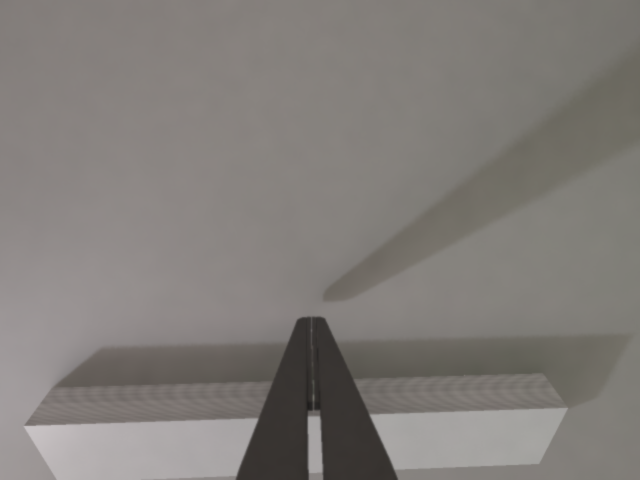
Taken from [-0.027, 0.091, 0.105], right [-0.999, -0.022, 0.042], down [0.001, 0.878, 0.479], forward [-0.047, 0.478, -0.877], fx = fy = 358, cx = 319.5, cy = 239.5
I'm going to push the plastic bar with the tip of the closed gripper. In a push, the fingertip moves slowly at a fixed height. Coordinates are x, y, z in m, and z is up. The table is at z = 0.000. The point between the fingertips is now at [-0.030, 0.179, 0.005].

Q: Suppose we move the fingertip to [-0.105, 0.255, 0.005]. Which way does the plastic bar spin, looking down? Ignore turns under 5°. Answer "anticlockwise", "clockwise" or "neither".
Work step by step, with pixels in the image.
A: The push goes from [311, 320] to [466, 443].
In the image, it goes mostly right.
The center of mass is at [304, 427]. Projected to the push's height, it's at [304, 419].
The push's line passes above the center of mass.
Pushing right, above the center of mass, turns it clockwise.
Answer: clockwise

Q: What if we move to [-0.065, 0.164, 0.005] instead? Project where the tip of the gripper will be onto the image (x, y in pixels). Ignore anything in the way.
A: [410, 287]
